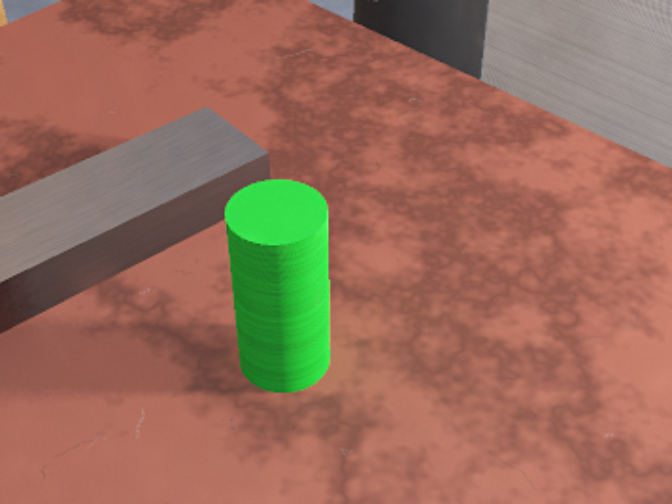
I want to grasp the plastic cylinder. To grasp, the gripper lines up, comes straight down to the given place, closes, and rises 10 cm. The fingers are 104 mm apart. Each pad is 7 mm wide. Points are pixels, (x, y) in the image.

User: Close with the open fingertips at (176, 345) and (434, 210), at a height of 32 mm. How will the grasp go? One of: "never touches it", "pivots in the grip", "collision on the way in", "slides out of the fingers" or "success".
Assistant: success
